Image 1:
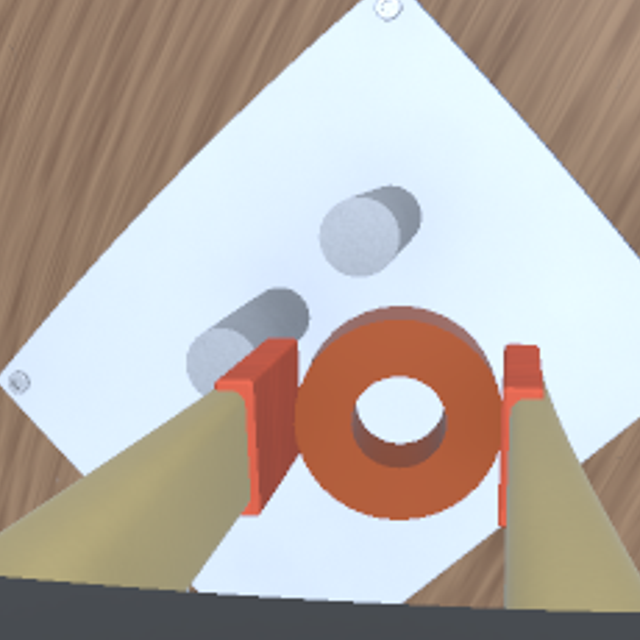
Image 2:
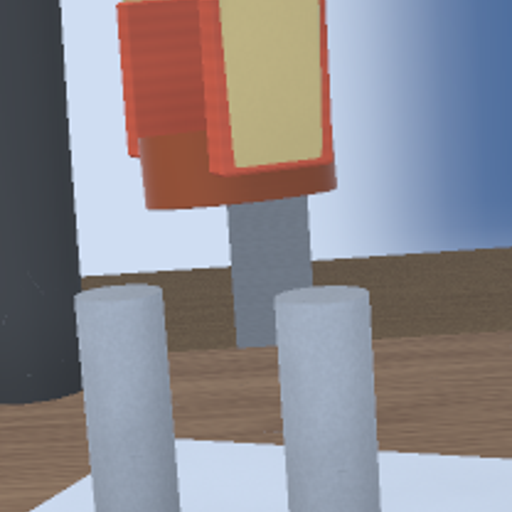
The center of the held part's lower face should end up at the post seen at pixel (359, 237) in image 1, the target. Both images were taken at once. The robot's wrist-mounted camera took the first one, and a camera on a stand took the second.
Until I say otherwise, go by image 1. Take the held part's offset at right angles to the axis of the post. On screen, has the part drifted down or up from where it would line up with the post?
Down
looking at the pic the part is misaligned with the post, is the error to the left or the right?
to the right
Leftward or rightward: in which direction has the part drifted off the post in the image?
Rightward
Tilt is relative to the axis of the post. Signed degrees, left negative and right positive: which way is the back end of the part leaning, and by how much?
+5°
